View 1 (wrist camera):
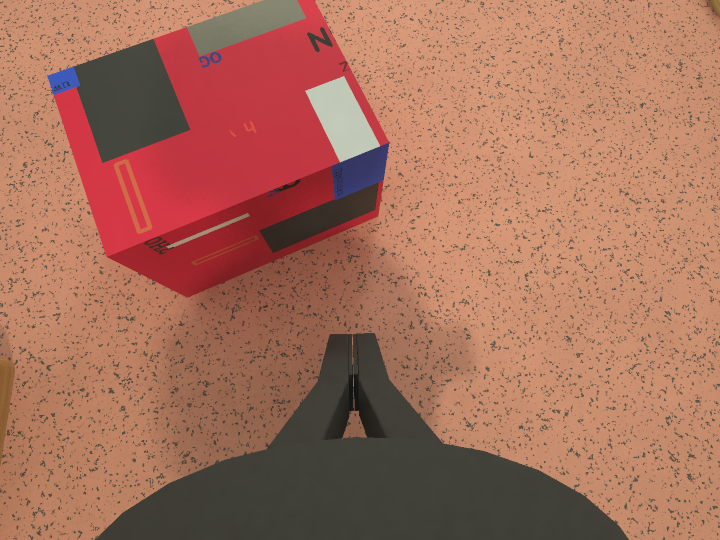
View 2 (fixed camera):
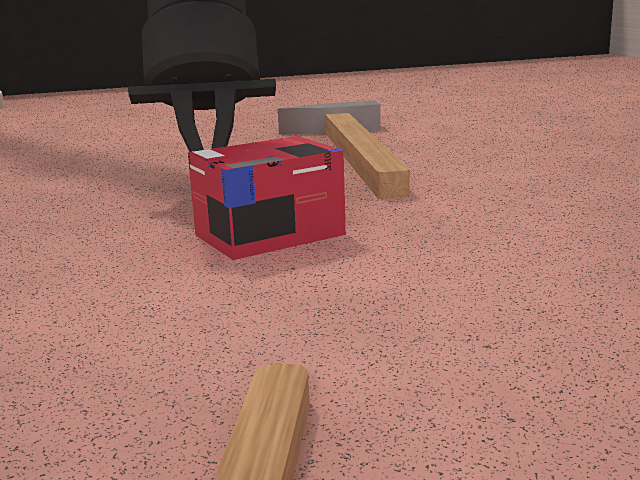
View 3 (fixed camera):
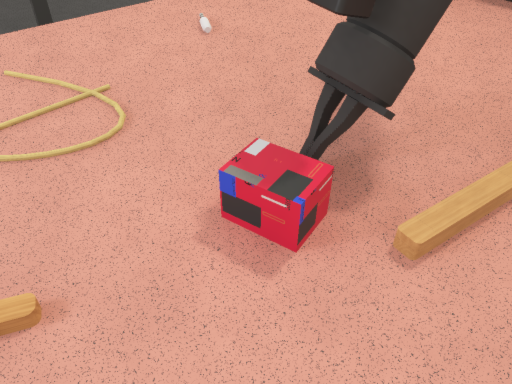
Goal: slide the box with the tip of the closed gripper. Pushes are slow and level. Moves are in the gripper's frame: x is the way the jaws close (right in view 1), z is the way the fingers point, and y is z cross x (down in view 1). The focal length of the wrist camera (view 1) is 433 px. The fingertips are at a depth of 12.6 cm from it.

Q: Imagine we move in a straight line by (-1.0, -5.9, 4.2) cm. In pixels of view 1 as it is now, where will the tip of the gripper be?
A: (317, 130)

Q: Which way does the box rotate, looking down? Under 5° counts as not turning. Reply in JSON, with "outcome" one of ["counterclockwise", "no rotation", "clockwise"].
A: {"outcome": "counterclockwise"}
